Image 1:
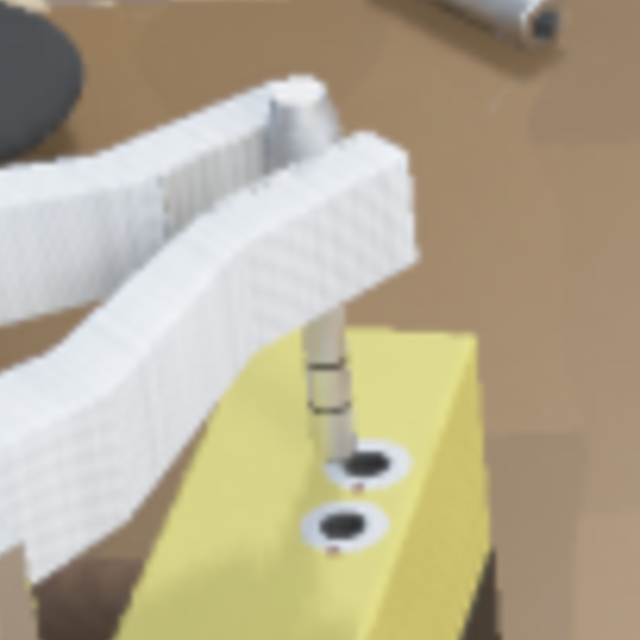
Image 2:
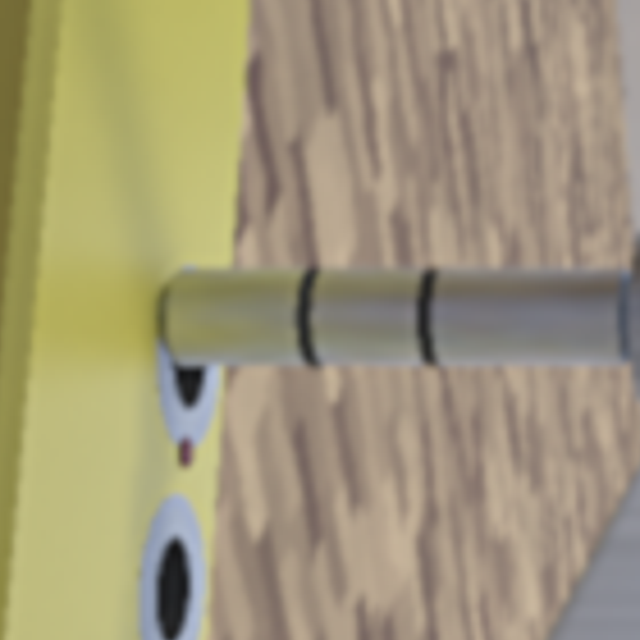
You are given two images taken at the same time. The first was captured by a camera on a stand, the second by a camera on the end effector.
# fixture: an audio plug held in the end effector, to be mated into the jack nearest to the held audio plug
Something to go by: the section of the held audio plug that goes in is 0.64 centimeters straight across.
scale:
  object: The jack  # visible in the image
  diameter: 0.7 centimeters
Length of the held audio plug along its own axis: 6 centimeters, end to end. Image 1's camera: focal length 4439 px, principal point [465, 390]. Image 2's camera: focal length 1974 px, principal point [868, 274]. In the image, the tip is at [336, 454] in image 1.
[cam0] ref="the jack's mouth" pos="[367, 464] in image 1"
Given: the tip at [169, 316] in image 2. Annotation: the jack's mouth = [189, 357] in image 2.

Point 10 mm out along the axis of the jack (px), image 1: [361, 406]
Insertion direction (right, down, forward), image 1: [0.06, 0.83, 0.55]
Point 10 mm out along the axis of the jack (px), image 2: [341, 356]
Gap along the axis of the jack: 0 mm
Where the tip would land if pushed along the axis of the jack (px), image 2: [166, 316]
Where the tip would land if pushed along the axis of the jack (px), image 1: [336, 455]

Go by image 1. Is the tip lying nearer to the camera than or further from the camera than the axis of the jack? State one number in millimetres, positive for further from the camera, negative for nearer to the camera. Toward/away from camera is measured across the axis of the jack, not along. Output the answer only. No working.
3

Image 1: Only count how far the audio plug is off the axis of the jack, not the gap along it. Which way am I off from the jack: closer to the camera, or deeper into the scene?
Deeper into the scene.

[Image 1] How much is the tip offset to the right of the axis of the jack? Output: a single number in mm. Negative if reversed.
-4

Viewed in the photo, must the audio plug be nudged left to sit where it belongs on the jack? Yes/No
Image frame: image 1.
No
